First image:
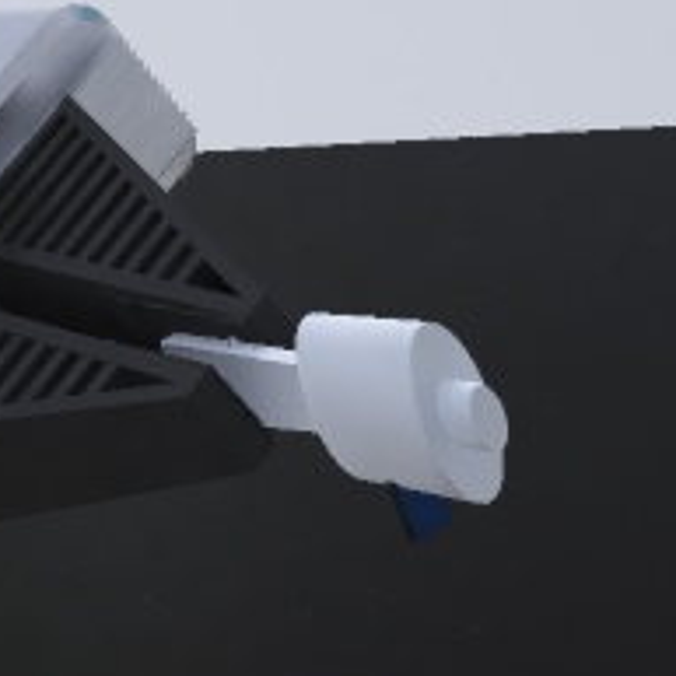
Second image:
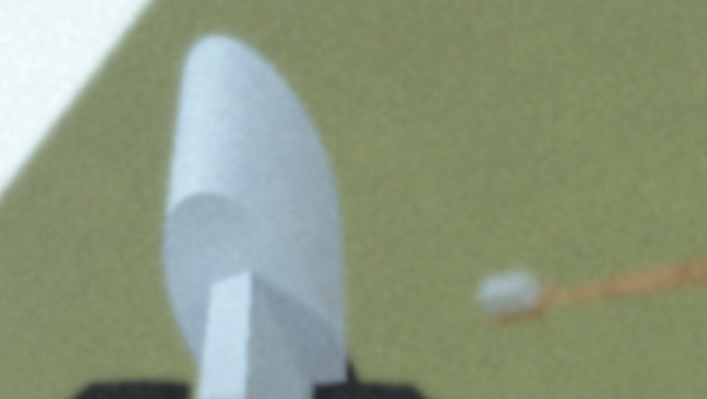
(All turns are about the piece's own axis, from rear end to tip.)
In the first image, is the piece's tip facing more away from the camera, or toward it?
Toward
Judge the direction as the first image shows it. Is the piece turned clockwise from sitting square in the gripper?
Yes
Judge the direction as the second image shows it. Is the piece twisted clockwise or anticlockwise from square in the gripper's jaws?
Anticlockwise
